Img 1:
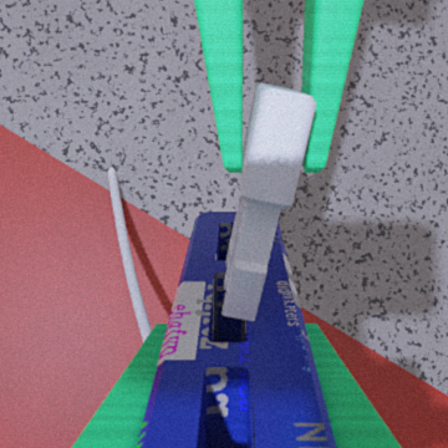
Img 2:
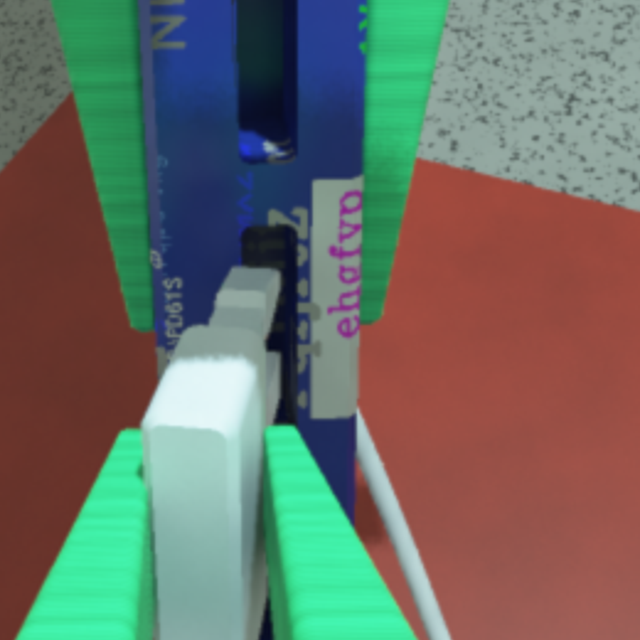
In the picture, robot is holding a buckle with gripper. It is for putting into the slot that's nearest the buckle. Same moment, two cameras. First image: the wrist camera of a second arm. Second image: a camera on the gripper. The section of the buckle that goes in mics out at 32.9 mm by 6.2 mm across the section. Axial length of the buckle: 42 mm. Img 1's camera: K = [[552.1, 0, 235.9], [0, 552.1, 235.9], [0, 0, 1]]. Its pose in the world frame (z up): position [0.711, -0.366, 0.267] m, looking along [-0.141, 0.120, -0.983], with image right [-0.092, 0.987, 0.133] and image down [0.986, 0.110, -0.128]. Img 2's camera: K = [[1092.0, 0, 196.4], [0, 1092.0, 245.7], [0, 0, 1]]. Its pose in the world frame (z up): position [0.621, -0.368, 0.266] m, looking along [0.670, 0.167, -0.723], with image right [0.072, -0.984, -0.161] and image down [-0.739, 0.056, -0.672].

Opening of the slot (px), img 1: (228, 302)
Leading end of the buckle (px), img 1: (238, 288)
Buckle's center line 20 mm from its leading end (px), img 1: (258, 197)
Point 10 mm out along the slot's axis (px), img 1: (228, 257)
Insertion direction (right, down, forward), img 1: [0.00, 0.95, 0.31]
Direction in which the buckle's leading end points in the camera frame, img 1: [-0.20, 0.94, 0.28]
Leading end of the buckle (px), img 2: (256, 371)
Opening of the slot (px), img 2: (270, 345)
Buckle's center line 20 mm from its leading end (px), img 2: (230, 457)
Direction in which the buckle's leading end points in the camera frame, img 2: [0.19, -0.38, 0.90]
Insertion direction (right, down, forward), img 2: [-0.01, -0.37, 0.93]
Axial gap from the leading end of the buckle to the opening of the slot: 2.2 mm
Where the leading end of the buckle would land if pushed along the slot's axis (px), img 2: (255, 363)
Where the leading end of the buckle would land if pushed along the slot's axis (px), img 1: (238, 297)

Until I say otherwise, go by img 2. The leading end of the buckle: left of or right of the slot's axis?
Left

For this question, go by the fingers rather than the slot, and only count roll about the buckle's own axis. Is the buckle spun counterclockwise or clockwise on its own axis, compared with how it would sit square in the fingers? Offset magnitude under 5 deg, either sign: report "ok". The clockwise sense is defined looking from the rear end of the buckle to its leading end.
ok

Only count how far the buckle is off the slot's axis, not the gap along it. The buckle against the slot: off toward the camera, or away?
away

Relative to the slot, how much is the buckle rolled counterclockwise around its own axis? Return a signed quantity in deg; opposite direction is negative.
-0.3

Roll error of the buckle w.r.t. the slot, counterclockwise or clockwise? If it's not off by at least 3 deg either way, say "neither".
neither

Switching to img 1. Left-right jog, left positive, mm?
2.1 mm

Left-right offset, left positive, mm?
-2.1 mm
